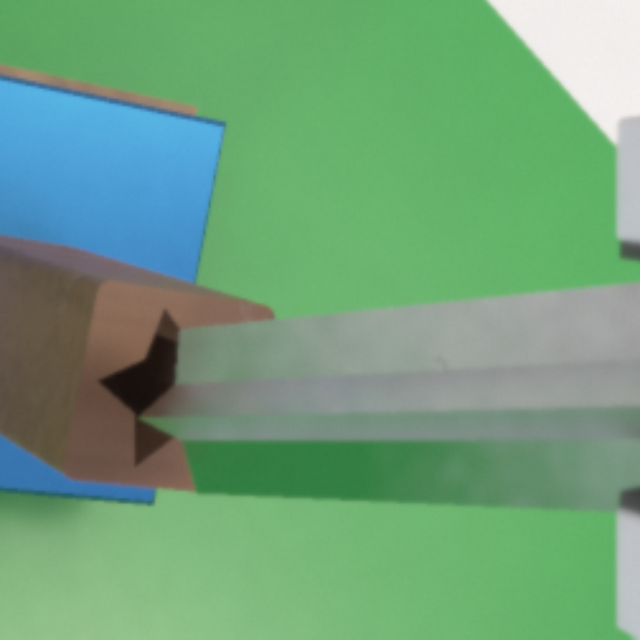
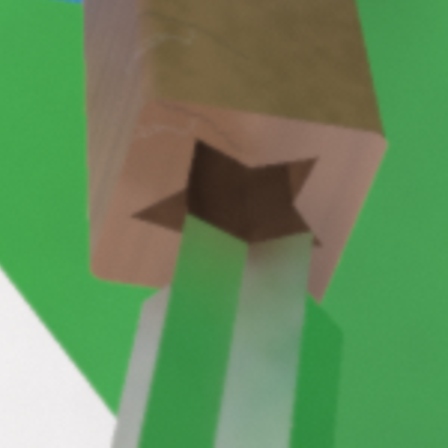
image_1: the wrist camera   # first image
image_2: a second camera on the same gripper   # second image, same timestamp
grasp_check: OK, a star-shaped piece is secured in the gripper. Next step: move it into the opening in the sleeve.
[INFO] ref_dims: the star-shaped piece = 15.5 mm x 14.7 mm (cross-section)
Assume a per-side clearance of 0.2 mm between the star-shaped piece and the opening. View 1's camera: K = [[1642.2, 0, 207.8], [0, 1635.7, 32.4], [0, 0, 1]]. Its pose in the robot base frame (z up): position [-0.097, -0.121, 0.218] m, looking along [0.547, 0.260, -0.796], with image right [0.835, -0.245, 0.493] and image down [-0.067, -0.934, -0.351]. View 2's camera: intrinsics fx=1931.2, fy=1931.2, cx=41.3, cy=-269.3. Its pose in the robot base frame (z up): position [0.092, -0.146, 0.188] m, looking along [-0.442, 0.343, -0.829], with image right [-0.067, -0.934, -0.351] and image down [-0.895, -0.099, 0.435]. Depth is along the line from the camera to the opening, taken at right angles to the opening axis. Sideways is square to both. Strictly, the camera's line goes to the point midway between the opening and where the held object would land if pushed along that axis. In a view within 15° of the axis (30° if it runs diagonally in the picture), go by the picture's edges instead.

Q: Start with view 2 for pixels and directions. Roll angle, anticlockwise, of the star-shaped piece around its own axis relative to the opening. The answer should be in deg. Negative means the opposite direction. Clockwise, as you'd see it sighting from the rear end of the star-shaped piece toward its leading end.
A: 12

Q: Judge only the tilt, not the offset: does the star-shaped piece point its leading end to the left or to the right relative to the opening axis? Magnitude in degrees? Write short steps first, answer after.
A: Leading end at (244, 291)
10 mm back along its center line: (229, 383)
If it were straight, that would be at (257, 399)
The difference has a component of 25.3 px to the left
At about 13.88 px/mm, that's 25.3 / 13.88 = 1.8 mm
Its rear end leans asin(1.8 / 10) = 10° that way, so its leading end points to the right
Answer: 10 deg right

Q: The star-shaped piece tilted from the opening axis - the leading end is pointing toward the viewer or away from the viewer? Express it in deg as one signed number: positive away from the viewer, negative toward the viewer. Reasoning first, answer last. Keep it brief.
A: Leading end at (244, 291)
10 mm back along its center line: (229, 383)
If it were straight, that would be at (257, 399)
The difference has a component of 14.6 px toward the viewer
At about 9.16 px/mm, that's 14.6 / 9.16 = 1.6 mm
Its rear end leans asin(1.6 / 10) = 9° that way, so its leading end points away from the viewer
Answer: 9

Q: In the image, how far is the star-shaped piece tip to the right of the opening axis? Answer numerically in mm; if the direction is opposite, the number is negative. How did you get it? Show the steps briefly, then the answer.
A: Leading end at (244, 291), opening at (235, 208)
Gap along the axis ≈ 8.4 mm
Pushed straight in, it lands at (235, 209)
Its miss has a component of 0.2 px to the right
Scale that way ≈ 12.48 px/mm
Offset = 0.2 / 12.48 = 0.0 mm
Answer: 0.0
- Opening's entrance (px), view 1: (172, 390)
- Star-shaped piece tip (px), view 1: (209, 407)
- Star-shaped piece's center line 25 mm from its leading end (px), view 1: (376, 402)
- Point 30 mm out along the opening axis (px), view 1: (327, 458)
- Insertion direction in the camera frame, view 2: [0.00, -0.53, 0.85]
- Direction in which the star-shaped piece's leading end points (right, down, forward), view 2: [0.20, -0.41, 0.89]
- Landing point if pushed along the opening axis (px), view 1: (171, 390)
